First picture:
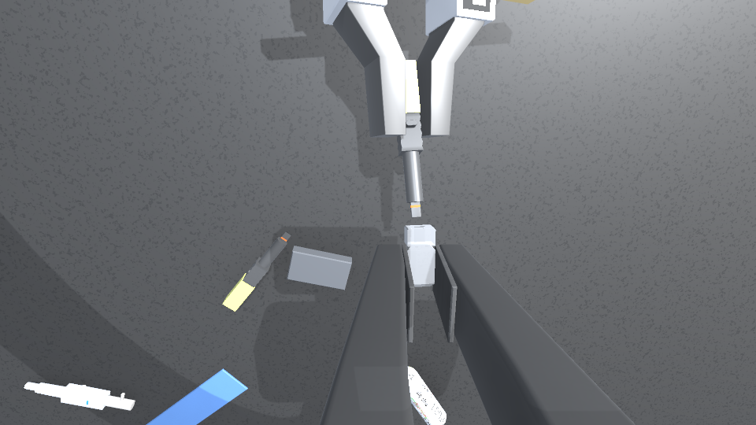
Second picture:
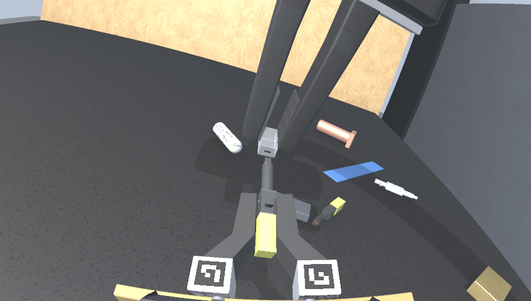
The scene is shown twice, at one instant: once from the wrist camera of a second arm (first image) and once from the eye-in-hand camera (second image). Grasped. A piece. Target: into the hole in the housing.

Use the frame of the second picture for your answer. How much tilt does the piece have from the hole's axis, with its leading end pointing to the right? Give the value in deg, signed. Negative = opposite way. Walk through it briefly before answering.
Leading end at (268, 157)
50 mm back along its center line: (265, 232)
If it were straight, that would be at (266, 220)
The difference has a component of 0.9 px to the left
At about 2.0 px/mm, that's 0.9 / 2.0 = 0.4 mm
Its back end leans asin(0.4 / 50) = 0° that way
Answer: 0
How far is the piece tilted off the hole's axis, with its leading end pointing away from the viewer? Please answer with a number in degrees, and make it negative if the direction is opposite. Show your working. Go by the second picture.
If it were straight, the piece would be seen about 38° from end-on
It's seen about 51° from end-on
Its back end leans 51 - 38 = 13° away from the viewer, so its leading end points toward the viewer
Answer: -13
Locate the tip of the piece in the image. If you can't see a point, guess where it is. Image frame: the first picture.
(416, 217)
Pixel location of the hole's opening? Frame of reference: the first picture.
(419, 226)
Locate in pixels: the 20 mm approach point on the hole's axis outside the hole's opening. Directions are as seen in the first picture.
(420, 175)
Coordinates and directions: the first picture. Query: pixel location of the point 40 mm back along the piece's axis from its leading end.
(407, 118)
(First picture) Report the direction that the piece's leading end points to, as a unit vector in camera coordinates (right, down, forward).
[0.08, 0.99, -0.06]
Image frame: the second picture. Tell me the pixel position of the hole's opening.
(267, 151)
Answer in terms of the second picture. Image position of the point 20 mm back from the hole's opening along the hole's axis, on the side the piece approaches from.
(267, 172)
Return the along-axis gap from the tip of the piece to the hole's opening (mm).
3.5 mm
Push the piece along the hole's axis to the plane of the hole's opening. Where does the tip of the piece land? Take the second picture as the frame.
(268, 154)
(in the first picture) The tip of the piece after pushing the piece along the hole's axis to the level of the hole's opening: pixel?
(416, 225)
